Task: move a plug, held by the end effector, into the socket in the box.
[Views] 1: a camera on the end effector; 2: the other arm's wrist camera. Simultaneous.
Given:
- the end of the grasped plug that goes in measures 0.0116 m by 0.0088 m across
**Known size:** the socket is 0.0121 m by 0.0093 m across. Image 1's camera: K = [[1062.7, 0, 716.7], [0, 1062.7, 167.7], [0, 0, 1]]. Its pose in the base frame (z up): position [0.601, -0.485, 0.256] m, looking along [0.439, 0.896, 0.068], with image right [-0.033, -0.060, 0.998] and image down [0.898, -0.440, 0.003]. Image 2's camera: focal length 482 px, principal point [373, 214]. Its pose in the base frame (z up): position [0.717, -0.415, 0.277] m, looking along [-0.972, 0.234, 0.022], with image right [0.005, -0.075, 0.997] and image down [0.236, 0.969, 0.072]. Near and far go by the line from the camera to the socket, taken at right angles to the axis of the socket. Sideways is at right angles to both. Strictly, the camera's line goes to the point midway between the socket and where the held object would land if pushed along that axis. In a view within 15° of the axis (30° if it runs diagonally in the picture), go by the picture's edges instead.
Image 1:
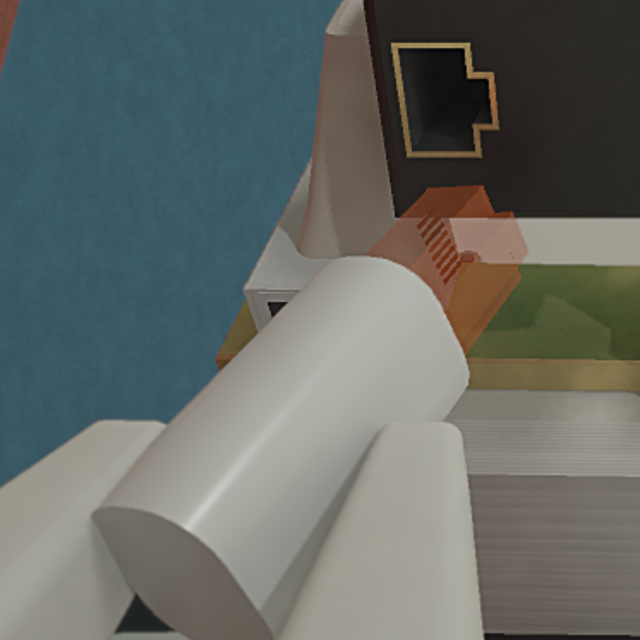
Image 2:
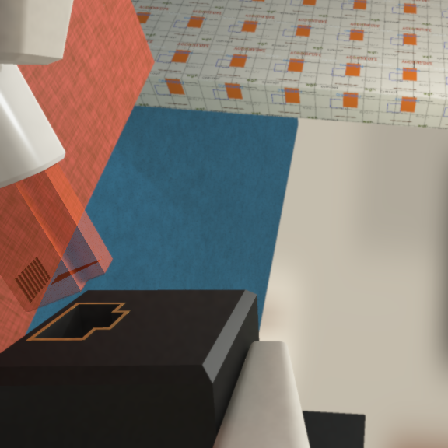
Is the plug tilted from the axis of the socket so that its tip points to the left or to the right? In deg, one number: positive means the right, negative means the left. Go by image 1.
11
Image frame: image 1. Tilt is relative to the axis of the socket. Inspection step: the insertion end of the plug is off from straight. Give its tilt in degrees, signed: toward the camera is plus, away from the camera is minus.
16°
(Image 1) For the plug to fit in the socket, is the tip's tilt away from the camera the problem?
No
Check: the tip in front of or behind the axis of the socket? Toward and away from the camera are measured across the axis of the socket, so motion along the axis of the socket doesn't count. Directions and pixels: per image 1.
Behind
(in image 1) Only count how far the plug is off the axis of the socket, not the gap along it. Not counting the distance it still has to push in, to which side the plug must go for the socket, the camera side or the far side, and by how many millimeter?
To the camera side, 6 mm.
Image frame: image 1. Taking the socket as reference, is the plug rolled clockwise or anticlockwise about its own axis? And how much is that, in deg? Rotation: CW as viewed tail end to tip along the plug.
Anticlockwise, 14°
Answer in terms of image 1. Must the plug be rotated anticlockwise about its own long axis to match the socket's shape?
No
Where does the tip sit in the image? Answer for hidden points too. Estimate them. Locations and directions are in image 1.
[477, 232]
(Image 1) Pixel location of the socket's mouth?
[437, 101]
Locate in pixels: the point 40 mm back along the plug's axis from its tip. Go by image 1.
[213, 548]
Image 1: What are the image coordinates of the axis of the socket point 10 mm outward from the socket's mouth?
[413, 139]
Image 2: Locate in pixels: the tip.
[68, 283]
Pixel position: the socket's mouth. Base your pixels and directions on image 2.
[80, 320]
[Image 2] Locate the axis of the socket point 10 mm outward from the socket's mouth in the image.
[71, 260]
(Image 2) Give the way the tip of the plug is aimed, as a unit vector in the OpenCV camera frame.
[0.29, 0.88, 0.37]
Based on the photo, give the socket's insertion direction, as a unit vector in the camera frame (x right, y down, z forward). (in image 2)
[-0.01, 0.97, 0.24]
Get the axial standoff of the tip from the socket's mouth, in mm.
10 mm
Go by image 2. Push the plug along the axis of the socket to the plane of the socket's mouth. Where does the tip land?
[78, 353]
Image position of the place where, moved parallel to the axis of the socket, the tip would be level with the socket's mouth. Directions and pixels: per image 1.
[496, 186]
